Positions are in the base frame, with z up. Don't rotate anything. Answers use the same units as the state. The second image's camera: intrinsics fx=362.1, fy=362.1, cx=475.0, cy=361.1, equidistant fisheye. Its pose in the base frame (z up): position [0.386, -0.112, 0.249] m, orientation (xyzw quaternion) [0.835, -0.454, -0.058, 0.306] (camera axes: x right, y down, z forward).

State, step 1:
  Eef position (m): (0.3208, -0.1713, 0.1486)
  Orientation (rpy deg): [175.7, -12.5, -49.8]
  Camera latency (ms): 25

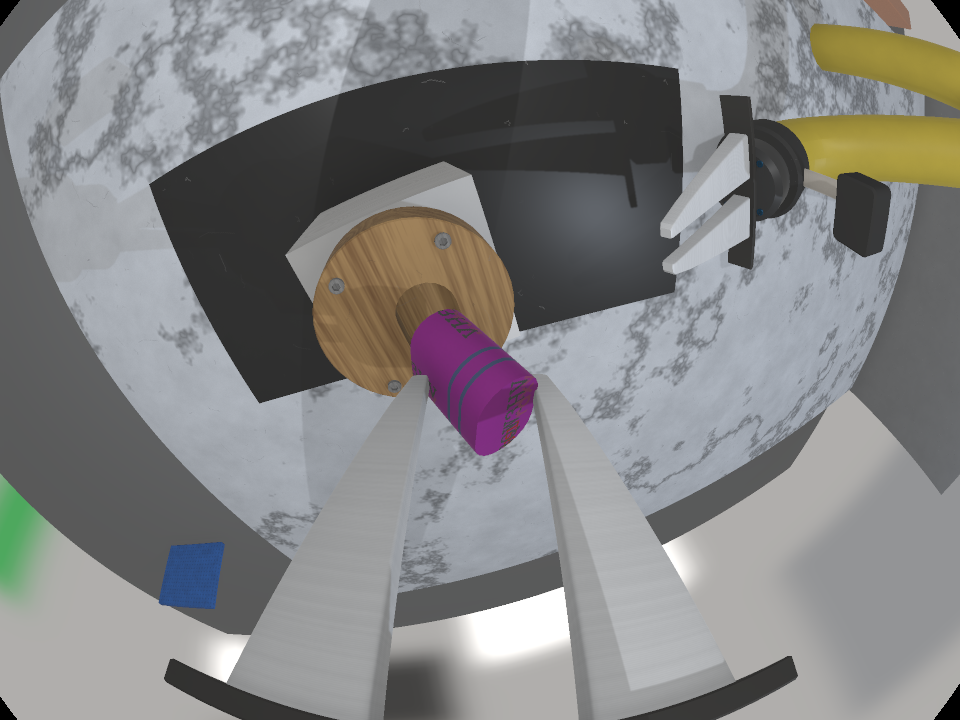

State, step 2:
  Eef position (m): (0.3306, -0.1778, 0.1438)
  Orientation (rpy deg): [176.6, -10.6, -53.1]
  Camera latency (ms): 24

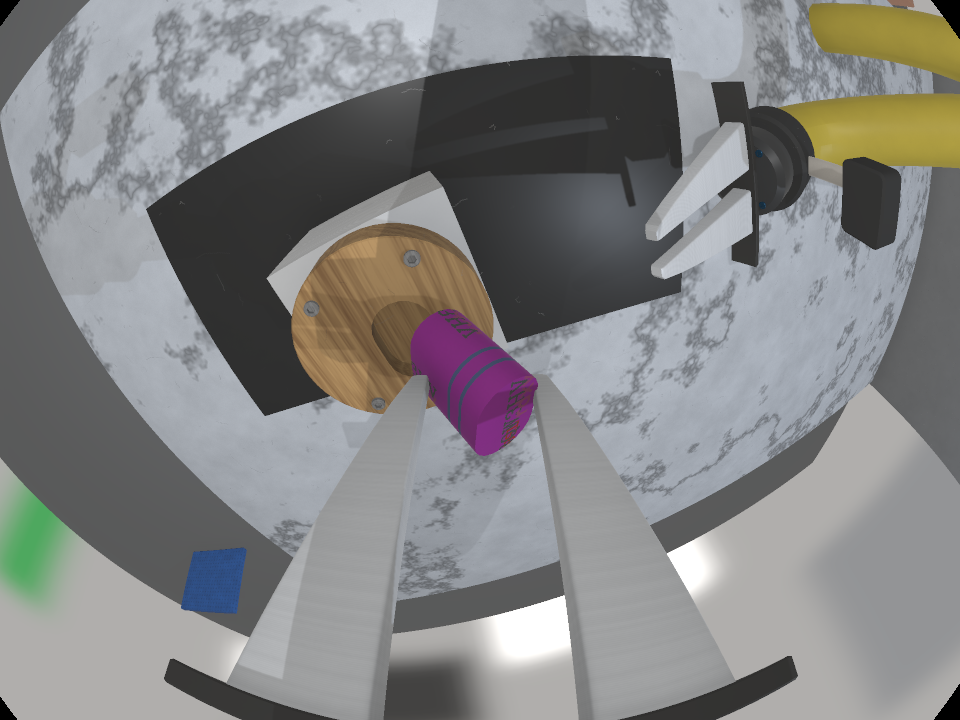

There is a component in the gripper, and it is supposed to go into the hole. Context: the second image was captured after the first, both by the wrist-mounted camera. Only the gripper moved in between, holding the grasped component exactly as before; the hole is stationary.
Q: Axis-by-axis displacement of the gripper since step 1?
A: (0.0098, -0.0065, -0.0048)

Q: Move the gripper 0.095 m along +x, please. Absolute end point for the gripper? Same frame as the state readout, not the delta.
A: (0.4256, -0.1778, 0.1438)
